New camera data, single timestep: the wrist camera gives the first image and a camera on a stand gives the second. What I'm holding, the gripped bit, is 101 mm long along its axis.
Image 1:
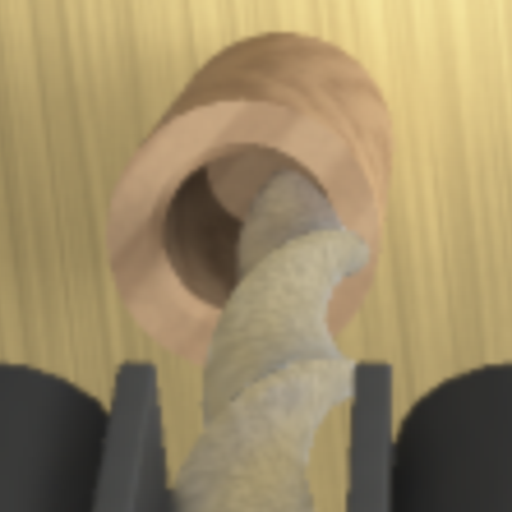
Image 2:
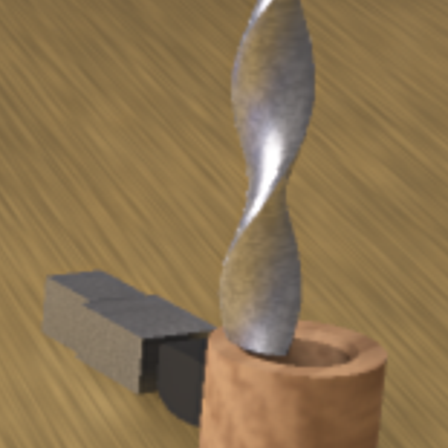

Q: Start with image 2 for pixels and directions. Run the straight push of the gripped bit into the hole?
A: Not yet. Tilt the gripped bit's back end 3 deg toward the viewer, pivoting on its leading end. Shift the gripped bit 4.3 mm to the right and 2.0 mm away from the viewer. Then push it straight in.
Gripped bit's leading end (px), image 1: x=308, y=222
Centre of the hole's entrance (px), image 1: x=243, y=236
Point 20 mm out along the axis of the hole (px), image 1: x=208, y=319
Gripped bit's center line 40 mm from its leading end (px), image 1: x=268, y=460
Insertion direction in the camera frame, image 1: [0.00, -0.03, 1.00]
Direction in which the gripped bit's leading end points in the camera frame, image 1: [-0.02, -0.09, 1.00]
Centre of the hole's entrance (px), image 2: x=297, y=347
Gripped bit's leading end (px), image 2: x=257, y=345
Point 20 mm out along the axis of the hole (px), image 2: x=315, y=166
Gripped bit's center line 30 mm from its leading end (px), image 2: x=274, y=66
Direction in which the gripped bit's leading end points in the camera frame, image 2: [-0.06, 0.97, 0.24]
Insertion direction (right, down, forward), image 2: [-0.09, 0.95, 0.29]
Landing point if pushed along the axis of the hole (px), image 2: x=256, y=348
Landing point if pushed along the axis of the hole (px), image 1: x=309, y=221

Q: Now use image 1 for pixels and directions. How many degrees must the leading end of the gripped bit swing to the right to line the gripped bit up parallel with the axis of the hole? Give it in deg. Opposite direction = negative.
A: 1

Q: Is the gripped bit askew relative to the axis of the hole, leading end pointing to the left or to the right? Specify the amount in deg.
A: Left, 1 deg
